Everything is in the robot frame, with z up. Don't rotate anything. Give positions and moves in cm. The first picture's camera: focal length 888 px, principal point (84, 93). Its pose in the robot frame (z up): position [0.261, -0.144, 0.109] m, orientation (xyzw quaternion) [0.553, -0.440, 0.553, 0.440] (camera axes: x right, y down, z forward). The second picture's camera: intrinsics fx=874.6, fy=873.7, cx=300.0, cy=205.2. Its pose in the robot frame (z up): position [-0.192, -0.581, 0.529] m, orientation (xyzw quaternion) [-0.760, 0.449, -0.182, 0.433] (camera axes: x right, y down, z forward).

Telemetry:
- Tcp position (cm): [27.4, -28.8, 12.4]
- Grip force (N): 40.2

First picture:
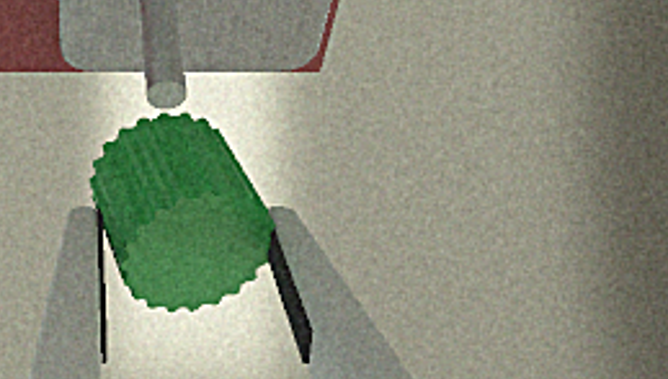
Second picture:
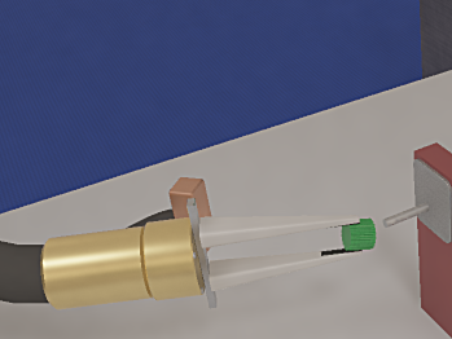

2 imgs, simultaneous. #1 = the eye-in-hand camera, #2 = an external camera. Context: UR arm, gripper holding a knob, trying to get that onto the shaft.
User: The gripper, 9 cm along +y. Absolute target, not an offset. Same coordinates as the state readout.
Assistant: [27.4, -19.8, 12.4]
